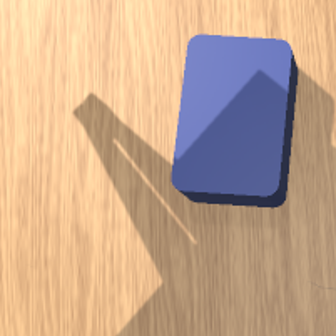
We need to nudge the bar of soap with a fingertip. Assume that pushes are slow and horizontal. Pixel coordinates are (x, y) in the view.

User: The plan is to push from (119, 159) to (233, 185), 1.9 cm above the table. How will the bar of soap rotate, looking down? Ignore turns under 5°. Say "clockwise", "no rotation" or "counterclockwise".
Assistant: counterclockwise

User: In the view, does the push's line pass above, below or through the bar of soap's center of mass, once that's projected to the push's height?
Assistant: Below it

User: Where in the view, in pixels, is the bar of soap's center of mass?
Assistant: (237, 122)
